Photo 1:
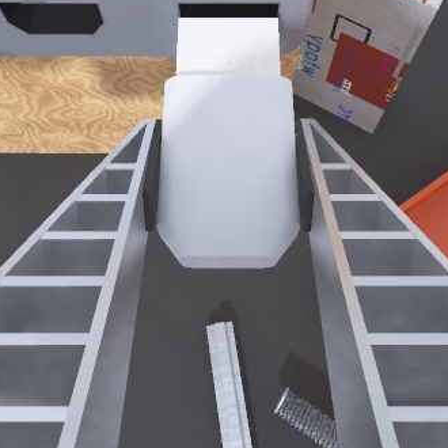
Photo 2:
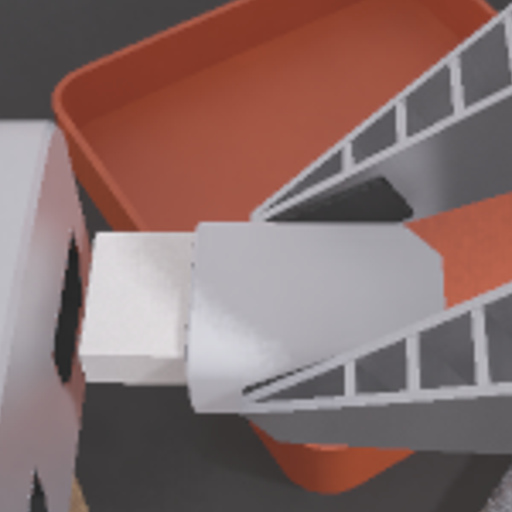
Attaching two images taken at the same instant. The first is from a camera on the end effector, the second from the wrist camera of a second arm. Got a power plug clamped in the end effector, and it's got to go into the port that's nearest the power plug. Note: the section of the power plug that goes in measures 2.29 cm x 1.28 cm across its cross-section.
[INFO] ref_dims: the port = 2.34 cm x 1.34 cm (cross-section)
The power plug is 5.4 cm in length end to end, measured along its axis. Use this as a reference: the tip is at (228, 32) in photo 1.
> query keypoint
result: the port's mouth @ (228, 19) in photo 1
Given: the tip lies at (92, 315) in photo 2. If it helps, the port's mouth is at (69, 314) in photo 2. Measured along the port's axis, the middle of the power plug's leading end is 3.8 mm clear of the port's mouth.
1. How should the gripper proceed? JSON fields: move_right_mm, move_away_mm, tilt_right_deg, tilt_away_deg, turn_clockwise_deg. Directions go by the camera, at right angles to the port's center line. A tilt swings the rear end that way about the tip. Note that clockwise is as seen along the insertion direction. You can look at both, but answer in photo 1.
{"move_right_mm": 0.1, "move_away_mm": 0.1, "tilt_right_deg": 0, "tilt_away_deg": 0, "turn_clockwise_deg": 0}
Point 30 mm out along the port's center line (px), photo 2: (261, 317)
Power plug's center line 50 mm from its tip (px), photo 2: (416, 317)
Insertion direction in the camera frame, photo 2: [-1.00, -0.01, 0.03]
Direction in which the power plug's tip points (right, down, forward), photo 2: [-1.00, -0.01, 0.03]
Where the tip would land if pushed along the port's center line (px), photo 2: (68, 315)
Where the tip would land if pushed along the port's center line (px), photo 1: (228, 19)
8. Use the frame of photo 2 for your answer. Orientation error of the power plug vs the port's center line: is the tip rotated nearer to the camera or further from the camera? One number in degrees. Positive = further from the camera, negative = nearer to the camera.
0
